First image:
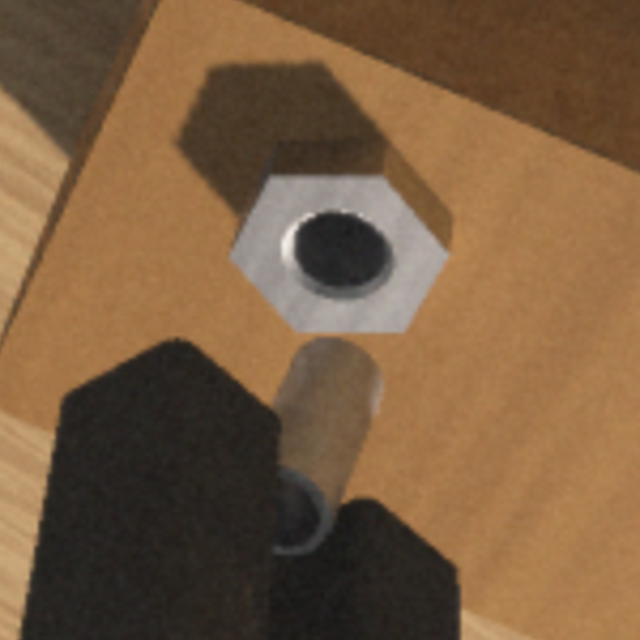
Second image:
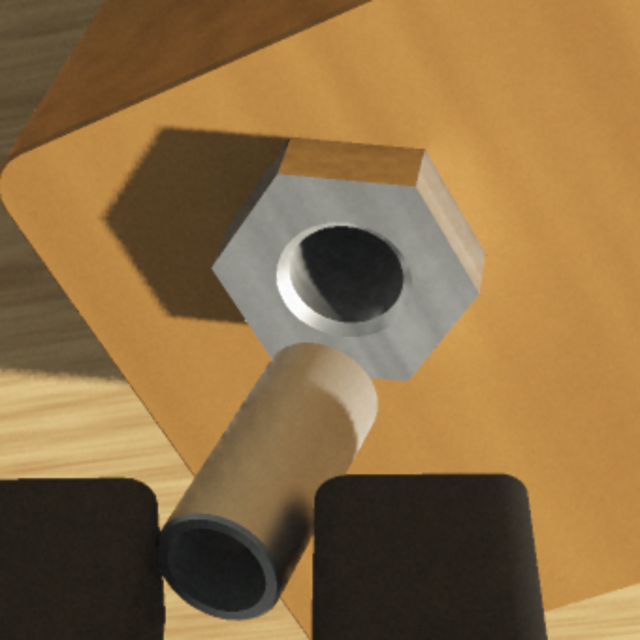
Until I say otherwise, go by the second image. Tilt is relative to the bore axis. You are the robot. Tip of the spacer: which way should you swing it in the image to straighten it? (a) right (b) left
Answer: b
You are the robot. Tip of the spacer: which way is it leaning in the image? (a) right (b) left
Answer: a
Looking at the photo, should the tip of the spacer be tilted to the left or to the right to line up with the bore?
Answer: To the left.
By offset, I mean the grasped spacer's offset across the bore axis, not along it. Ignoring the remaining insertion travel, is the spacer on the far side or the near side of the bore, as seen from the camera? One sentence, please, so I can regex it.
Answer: It is on the near side.
